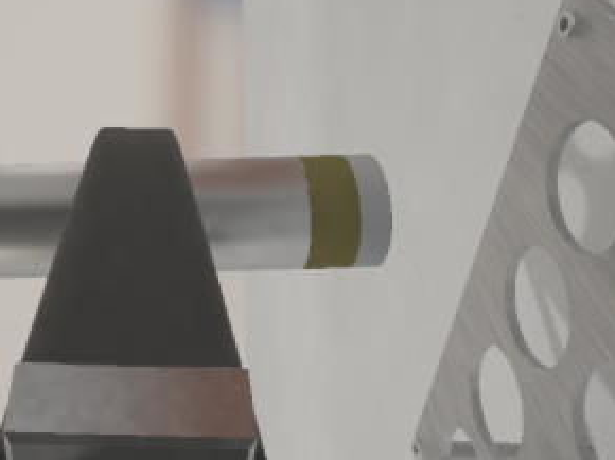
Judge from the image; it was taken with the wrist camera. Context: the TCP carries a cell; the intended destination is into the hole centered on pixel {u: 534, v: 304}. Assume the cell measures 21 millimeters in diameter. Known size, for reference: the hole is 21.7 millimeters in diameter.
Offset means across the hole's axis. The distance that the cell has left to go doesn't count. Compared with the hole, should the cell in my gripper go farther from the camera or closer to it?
It should go closer to the camera.

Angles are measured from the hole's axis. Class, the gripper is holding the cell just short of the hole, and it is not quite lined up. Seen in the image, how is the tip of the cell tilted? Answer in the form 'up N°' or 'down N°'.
up 3°

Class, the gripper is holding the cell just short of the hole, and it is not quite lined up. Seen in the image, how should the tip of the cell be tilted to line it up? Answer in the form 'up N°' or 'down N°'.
down 3°

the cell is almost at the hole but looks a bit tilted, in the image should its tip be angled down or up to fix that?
its tip should be angled down.

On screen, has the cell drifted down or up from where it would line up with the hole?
Up

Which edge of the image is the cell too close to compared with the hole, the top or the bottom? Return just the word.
top

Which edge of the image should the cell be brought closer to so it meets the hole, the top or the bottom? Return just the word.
bottom
